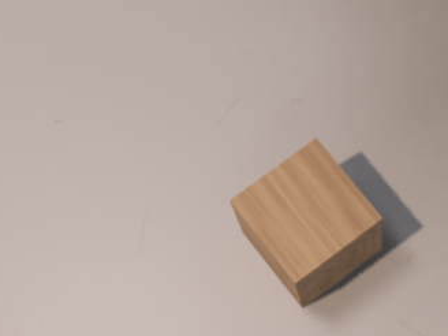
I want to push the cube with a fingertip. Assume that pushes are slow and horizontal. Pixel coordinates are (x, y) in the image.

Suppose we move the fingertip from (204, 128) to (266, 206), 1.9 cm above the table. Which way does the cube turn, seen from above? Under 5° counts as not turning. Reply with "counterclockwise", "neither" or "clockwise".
counterclockwise

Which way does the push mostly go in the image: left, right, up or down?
down
